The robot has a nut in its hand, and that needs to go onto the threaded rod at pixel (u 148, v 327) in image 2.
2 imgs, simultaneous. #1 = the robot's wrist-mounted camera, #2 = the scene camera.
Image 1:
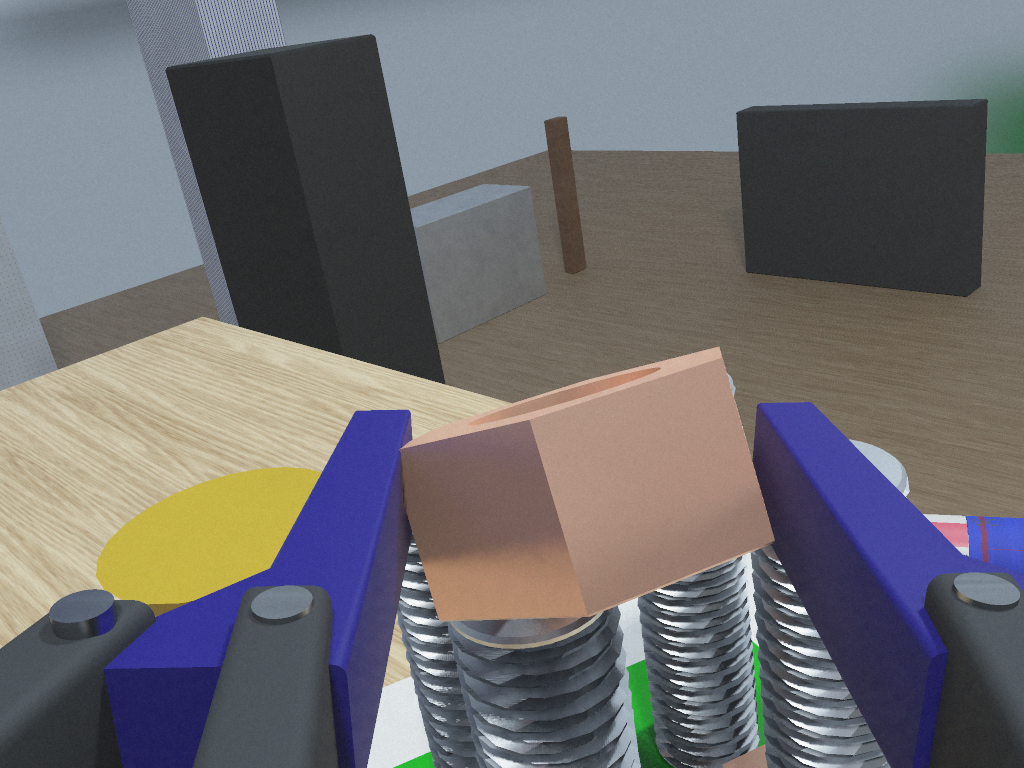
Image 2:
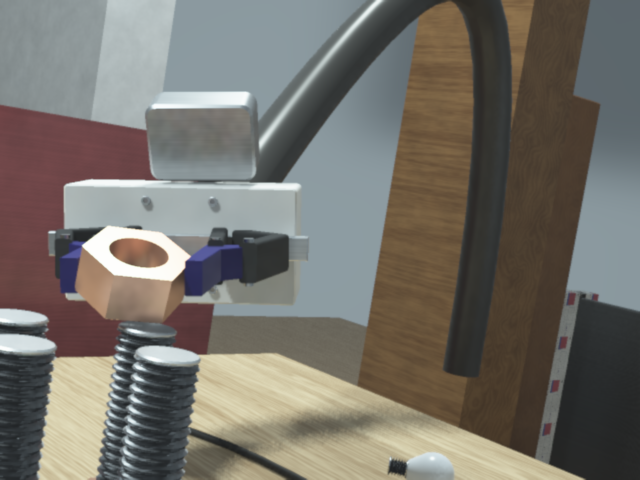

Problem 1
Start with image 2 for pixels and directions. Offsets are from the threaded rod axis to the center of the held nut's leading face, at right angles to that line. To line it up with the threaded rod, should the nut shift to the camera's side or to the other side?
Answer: the camera's side
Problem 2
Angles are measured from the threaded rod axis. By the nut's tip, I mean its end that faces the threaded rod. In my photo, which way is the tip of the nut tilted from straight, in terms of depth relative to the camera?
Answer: Away from the camera
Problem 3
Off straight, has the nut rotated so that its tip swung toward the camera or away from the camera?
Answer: Away from the camera
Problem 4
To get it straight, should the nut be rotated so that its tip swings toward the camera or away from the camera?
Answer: Toward the camera
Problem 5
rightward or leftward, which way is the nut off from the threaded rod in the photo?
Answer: leftward
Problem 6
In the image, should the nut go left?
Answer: No
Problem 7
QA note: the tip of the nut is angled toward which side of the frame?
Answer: Left
